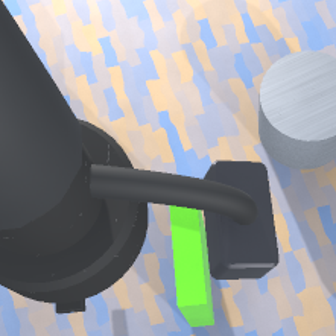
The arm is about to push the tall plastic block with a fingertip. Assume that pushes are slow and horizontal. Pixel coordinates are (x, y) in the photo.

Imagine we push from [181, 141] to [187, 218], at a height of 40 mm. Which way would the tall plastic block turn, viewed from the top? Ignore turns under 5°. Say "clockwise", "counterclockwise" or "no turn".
no turn
